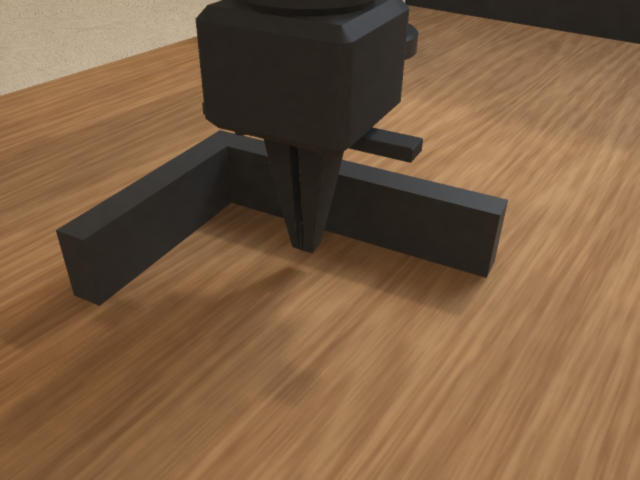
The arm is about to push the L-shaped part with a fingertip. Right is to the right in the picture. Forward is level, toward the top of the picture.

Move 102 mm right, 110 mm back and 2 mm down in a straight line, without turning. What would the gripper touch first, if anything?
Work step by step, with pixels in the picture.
Path of the gripper's tip: (306, 247) to (621, 454)
Height above the table: 10 mm to 8 mm
Nothing is in the way.
Answer: Nothing
